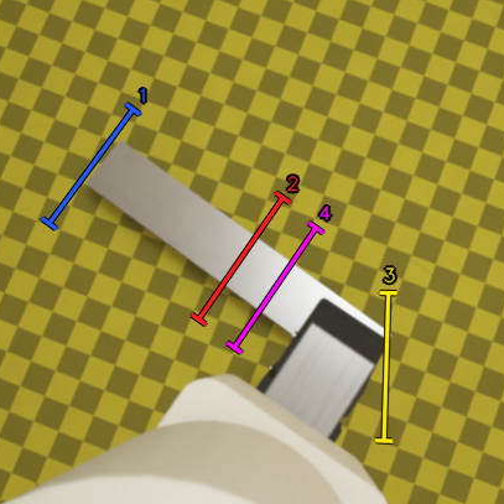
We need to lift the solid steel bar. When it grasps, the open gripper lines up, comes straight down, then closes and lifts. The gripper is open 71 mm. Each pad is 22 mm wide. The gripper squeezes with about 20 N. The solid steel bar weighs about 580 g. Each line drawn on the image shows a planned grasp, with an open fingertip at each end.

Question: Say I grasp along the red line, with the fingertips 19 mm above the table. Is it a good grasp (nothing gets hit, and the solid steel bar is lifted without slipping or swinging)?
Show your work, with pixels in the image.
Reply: Open fingertips: [198, 319] and [282, 197]
Way in: clear.
Between the pads: nothing. They close 2 mm short of it.
Answer: No.
